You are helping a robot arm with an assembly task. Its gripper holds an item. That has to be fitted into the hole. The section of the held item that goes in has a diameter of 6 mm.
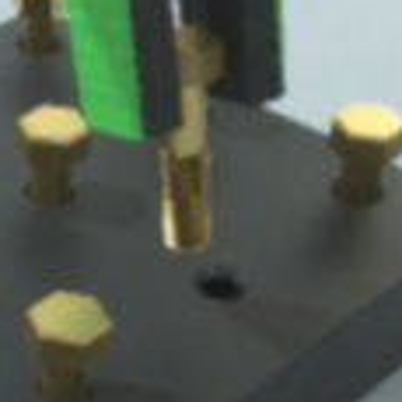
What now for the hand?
Tilt the item's upper end 7.9° right and 8.8° closer to the camera, pivoting on its tip. Shift the item 5.1 mm right and 4.3 mm farther from the camera. Then slide it straight in.
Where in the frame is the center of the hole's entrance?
(222, 283)
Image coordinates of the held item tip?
(188, 243)
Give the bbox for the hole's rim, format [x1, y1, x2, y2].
[199, 270, 244, 296]
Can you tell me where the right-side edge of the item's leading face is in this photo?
(210, 244)
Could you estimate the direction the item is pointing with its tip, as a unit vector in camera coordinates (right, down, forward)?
[0.12, 0.91, 0.40]
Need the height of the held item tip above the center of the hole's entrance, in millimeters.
8.9
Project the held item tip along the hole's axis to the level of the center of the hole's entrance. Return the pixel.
(182, 296)
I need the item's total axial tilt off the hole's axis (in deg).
11.8
